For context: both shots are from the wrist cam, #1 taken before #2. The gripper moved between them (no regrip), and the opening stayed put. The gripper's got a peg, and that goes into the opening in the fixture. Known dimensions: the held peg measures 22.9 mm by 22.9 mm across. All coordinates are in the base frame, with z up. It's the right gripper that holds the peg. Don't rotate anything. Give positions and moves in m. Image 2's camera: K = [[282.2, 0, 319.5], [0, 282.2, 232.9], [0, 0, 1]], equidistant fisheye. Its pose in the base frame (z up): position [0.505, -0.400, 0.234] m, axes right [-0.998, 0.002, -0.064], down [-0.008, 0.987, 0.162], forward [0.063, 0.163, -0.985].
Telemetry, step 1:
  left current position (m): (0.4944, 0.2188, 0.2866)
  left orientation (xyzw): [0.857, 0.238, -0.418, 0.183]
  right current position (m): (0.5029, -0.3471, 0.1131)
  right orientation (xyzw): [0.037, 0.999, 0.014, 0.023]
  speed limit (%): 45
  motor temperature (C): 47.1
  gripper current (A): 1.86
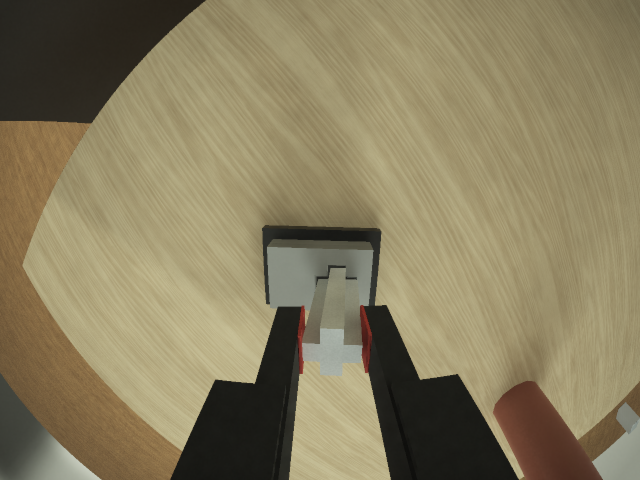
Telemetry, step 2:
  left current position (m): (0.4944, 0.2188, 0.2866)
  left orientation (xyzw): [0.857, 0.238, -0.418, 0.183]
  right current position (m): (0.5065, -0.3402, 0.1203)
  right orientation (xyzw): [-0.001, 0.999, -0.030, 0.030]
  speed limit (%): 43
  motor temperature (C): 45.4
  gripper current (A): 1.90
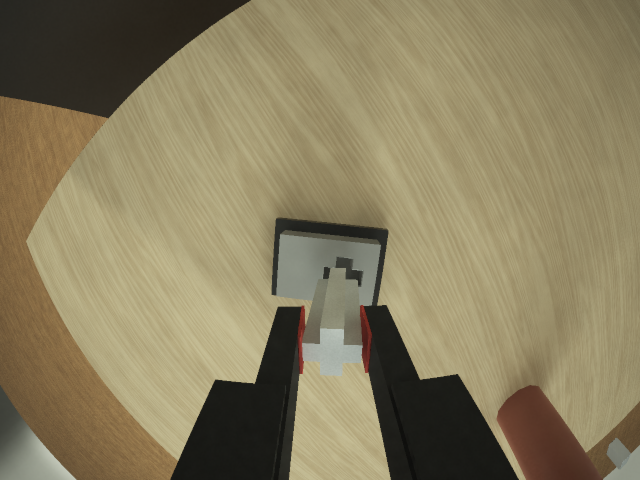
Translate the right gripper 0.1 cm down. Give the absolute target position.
(0.5065, -0.3402, 0.1193)
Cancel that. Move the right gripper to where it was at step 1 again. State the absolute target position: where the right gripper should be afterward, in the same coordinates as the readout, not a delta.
(0.5029, -0.3471, 0.1131)
